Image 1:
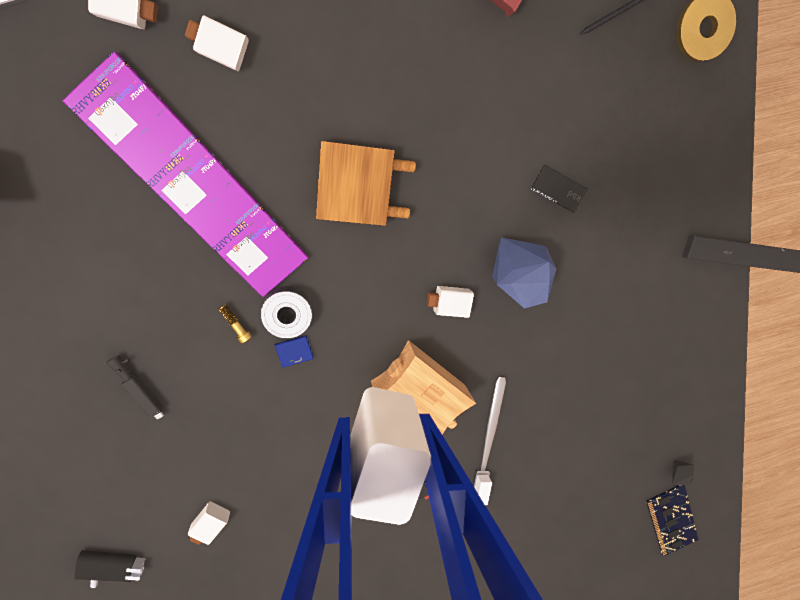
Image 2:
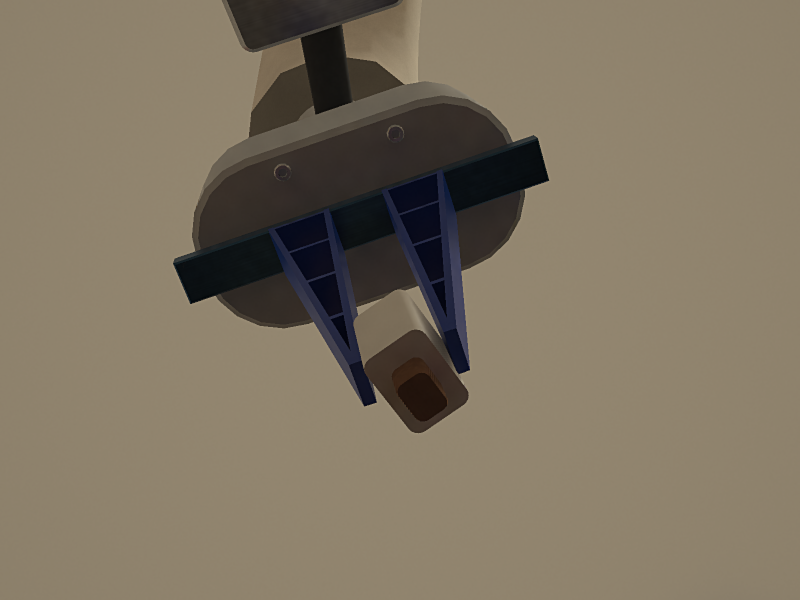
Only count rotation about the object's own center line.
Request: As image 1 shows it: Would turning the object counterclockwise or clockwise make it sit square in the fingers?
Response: Counterclockwise
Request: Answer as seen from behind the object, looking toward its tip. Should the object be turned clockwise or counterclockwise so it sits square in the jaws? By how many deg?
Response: Counterclockwise, 17 degrees
